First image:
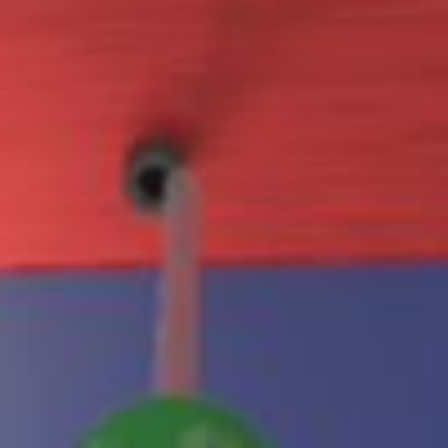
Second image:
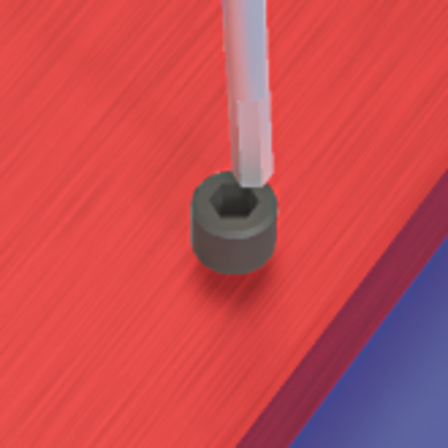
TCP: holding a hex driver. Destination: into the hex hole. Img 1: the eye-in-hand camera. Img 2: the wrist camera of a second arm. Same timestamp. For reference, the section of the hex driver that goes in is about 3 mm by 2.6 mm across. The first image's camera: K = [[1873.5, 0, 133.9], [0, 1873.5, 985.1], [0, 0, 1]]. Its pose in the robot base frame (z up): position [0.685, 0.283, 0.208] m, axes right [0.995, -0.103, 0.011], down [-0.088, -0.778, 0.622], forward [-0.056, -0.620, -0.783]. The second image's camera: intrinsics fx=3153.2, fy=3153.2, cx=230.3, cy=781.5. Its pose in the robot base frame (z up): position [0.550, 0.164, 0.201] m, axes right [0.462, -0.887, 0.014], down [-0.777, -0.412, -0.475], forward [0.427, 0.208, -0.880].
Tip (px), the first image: (181, 182)
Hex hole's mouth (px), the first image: (154, 183)
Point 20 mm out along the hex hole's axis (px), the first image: (158, 247)
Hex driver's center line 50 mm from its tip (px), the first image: (176, 344)
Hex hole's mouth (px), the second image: (234, 200)
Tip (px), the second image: (252, 174)
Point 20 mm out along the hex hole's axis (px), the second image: (238, 14)
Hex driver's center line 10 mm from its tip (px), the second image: (248, 85)
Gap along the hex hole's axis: 0.02 cm
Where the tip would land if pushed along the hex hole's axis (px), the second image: (252, 176)
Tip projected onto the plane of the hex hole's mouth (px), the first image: (181, 181)

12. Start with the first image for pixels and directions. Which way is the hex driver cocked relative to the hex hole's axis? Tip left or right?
Right

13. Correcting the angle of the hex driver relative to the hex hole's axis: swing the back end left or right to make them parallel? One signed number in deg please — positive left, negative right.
-2

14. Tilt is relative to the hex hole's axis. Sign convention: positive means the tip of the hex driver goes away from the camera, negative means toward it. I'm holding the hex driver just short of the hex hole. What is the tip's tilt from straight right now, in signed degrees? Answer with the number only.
2

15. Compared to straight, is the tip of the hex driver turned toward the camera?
No

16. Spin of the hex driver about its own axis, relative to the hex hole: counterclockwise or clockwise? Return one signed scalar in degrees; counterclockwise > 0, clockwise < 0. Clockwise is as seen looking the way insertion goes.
0

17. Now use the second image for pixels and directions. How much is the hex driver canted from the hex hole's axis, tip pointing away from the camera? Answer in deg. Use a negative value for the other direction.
1

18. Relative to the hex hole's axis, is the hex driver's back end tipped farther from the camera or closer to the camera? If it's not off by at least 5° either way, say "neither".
neither
